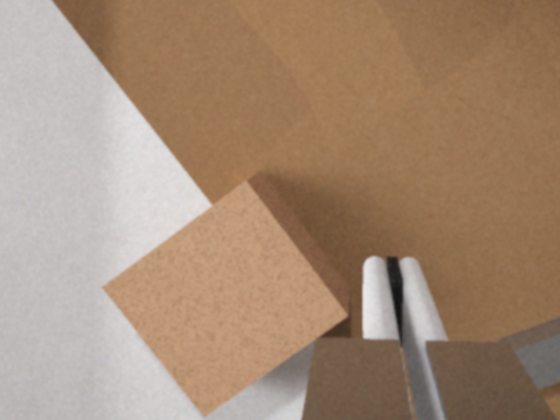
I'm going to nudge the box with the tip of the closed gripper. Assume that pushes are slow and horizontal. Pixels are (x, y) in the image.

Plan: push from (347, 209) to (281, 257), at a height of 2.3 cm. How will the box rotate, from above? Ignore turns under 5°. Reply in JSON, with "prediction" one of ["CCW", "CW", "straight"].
{"prediction": "straight"}
